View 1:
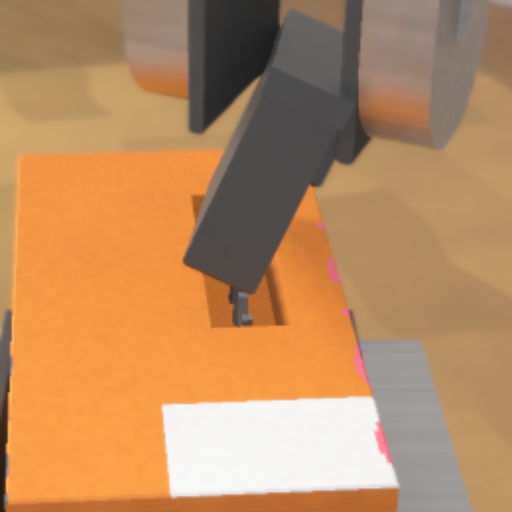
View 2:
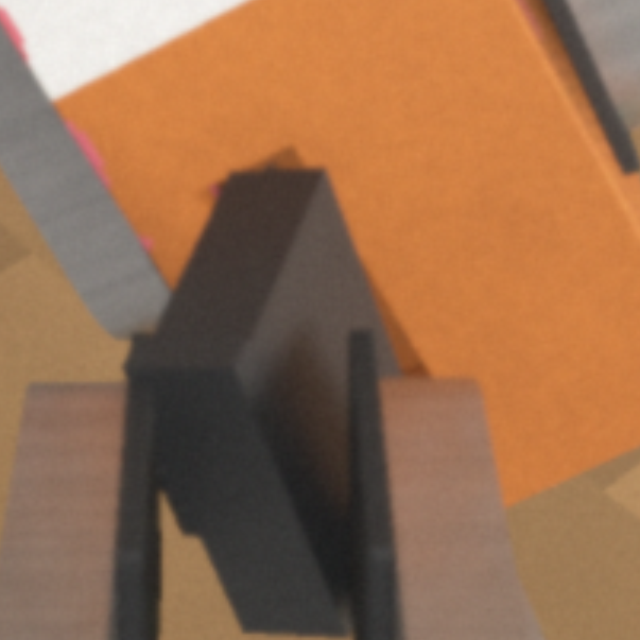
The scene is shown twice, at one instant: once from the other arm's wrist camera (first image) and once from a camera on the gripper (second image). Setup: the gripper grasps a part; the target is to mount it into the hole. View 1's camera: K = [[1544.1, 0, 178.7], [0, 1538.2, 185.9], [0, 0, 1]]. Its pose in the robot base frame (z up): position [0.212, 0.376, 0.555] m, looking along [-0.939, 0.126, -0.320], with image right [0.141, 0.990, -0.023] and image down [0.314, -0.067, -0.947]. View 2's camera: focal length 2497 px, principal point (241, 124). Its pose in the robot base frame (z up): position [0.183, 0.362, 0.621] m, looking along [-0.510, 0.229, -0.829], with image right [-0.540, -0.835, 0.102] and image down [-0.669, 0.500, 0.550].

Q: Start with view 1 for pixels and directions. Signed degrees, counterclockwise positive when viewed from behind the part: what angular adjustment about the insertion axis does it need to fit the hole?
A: +13.8

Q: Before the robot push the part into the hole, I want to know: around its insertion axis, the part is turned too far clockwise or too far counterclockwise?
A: Too far clockwise

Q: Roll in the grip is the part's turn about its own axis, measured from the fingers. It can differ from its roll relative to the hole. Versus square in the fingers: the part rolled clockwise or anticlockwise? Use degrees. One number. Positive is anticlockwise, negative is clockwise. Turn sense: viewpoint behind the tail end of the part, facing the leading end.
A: 17.7

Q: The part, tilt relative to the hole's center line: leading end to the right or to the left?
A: left

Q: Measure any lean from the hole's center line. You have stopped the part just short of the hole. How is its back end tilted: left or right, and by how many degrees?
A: Right, 22.8°

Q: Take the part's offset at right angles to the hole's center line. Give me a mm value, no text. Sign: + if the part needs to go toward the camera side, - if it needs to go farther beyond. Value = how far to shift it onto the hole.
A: -1.9

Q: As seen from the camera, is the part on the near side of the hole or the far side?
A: near

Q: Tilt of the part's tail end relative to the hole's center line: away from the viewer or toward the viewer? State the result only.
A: away
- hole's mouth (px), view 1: (239, 256)
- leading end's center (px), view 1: (228, 237)
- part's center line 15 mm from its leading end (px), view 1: (315, 60)
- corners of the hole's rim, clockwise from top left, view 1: (191, 195), (264, 193), (294, 325), (211, 328)
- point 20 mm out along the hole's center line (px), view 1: (247, 17)
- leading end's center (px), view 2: (327, 291)
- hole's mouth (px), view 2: (325, 300)
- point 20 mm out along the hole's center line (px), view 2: (332, 493)
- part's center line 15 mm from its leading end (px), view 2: (243, 496)
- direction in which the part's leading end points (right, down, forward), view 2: [0.31, -0.64, 0.71]
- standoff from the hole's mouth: 2.9 mm
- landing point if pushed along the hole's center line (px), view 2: (326, 267)
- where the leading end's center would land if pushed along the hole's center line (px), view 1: (228, 269)
